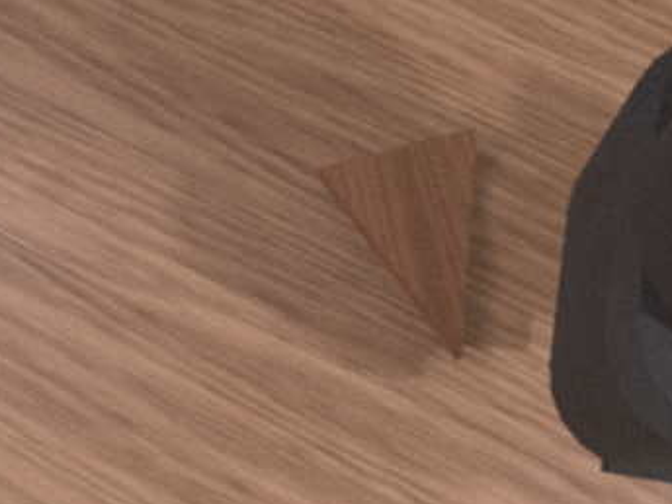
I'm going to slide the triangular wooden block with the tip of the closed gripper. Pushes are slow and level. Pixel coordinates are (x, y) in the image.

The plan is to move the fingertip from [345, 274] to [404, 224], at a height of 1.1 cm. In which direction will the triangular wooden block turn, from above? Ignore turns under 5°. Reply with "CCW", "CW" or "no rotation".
no rotation
